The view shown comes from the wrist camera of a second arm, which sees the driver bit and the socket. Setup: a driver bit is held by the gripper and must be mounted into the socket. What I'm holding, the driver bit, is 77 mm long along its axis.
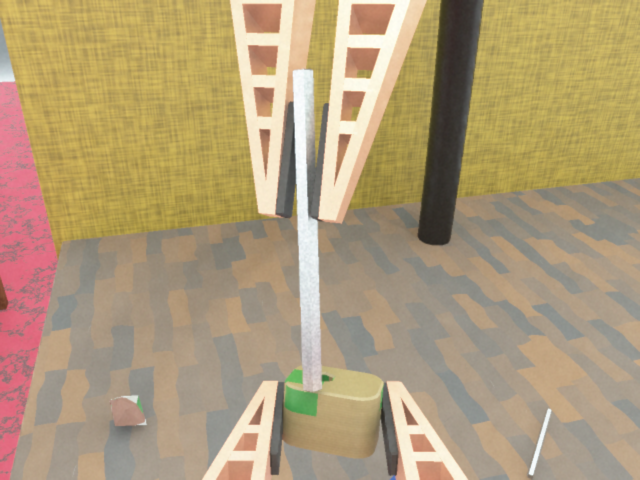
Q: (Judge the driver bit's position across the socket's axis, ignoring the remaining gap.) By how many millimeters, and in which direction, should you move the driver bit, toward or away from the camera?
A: 10.8 mm away from the camera

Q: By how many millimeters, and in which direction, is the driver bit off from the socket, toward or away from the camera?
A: 10.8 mm toward the camera

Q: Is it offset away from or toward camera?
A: Toward

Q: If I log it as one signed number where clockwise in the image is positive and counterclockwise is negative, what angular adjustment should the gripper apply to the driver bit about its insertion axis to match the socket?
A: 19.5°

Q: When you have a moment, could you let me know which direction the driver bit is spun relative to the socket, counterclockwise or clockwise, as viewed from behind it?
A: Counterclockwise

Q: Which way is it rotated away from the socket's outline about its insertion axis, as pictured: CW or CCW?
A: CCW

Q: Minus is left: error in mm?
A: -2.5 mm

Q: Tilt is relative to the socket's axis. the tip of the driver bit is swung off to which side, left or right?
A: right

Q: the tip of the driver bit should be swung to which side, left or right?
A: left
